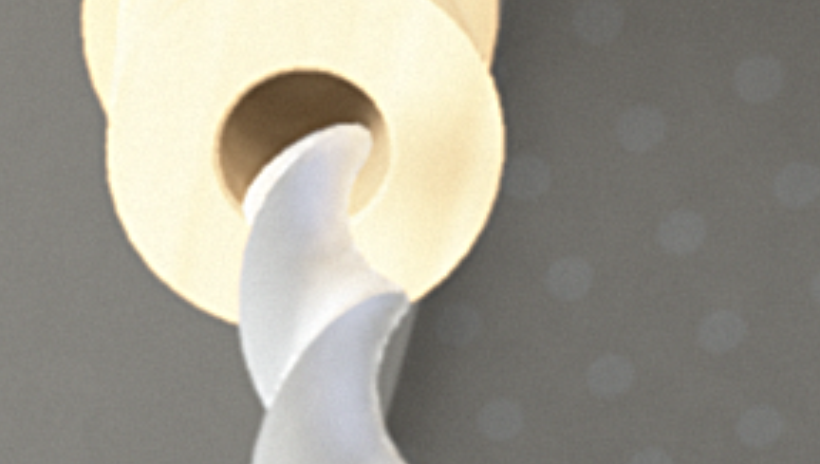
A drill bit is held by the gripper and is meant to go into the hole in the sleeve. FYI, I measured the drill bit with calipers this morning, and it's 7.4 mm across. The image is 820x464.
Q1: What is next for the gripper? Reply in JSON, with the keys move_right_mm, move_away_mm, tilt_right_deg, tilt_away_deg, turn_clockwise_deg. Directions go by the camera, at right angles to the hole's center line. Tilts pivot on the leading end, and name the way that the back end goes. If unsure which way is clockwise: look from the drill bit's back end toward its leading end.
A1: {"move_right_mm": 0.0, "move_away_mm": 0.2, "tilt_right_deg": 0, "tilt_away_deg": 0, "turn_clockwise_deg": 0}
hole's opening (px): [305, 154]
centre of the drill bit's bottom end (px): [307, 175]
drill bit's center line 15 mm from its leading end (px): [323, 306]
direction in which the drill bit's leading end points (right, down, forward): [0.00, -0.47, 0.88]
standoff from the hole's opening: 3 mm
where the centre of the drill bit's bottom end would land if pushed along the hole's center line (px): [304, 149]
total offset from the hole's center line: 0 mm
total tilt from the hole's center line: 0 deg
